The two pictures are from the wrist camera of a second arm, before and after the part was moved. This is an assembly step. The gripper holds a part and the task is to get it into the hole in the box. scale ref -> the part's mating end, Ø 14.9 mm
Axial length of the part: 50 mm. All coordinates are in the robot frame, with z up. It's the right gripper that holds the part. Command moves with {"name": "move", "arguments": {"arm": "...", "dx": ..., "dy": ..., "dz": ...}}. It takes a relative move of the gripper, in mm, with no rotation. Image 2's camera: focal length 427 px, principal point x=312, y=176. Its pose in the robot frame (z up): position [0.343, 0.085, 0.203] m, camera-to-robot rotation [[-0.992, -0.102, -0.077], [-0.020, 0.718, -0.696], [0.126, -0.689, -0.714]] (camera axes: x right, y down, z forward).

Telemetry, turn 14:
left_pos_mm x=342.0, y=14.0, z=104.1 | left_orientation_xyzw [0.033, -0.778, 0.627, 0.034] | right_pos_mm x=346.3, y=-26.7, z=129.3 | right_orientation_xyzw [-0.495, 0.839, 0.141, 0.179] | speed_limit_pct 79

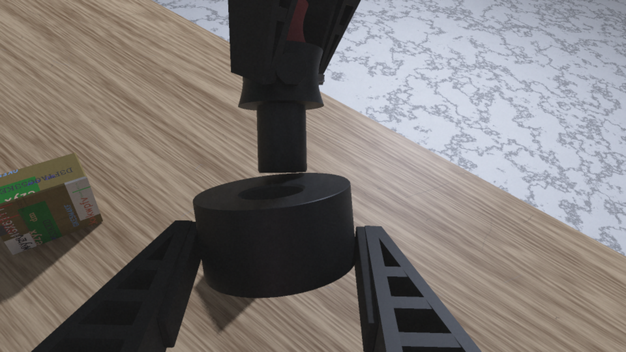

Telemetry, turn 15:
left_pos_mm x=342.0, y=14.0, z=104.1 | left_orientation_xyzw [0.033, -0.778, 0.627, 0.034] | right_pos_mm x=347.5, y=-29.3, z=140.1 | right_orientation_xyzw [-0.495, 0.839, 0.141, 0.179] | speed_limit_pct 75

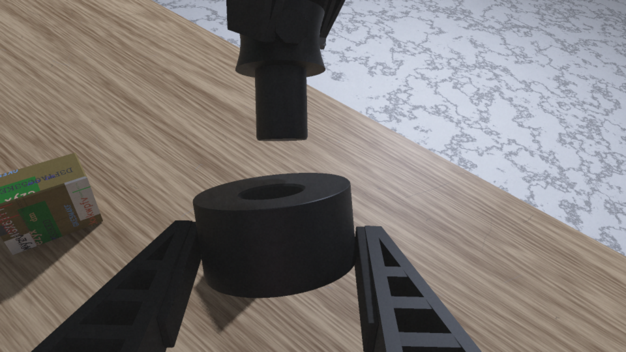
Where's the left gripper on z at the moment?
104.1
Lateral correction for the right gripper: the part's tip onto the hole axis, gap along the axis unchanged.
{"name": "move", "arguments": {"arm": "right", "dx": 3.7, "dy": 12.3, "dz": 7.8}}
